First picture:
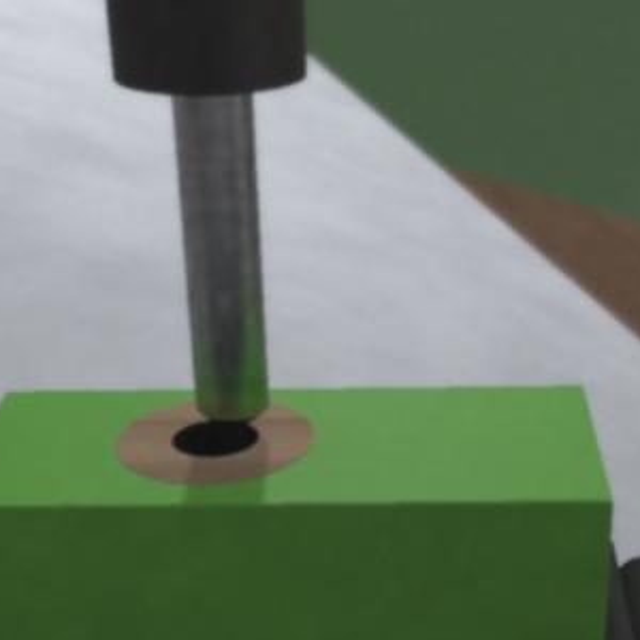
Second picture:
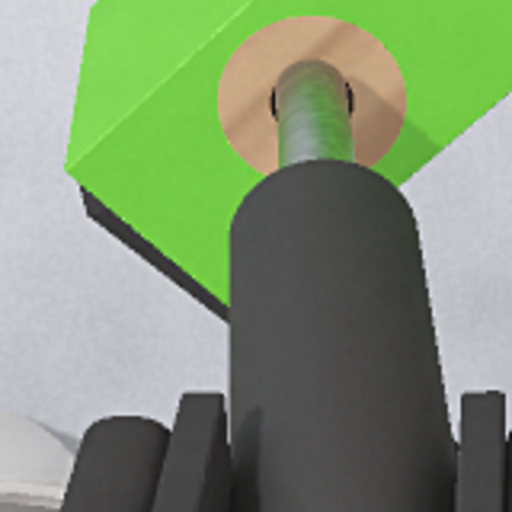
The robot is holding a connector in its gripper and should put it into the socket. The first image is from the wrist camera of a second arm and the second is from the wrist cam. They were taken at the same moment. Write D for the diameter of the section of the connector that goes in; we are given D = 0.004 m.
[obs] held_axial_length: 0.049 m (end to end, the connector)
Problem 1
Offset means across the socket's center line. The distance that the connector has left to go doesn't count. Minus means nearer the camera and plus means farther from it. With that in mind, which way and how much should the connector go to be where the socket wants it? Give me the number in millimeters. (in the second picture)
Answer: +1.4 mm

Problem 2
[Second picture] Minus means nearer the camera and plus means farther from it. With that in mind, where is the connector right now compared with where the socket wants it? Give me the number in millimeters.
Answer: -1.4 mm
